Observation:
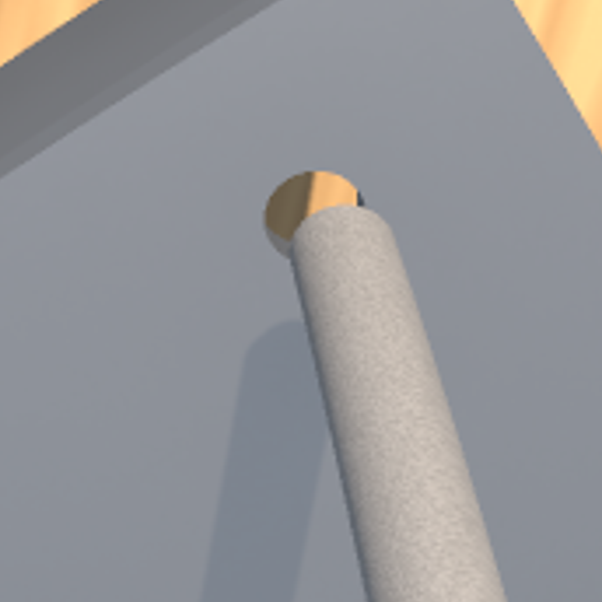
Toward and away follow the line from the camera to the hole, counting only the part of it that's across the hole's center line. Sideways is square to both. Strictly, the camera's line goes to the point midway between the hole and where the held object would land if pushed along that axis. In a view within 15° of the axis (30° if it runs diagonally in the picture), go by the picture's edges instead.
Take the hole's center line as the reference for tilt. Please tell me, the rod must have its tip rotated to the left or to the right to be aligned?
To the left.

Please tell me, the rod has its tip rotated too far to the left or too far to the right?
Too far to the right.

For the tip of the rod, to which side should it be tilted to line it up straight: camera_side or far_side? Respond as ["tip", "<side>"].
["tip", "far_side"]

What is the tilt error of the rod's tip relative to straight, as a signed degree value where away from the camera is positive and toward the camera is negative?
-5°

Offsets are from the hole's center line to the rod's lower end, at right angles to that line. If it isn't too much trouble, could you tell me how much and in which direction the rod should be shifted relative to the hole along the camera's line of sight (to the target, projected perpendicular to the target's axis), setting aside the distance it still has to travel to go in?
1.5 mm away from the camera

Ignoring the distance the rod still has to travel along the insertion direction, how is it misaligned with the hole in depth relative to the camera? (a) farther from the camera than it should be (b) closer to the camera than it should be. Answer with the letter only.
b

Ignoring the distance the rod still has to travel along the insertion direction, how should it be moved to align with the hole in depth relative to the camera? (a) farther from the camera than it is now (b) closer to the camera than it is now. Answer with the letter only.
a

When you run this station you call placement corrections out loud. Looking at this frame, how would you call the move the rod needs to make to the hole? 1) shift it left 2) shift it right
1

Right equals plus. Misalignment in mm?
1.2 mm

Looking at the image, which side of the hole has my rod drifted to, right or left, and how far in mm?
Right, 1.2 mm
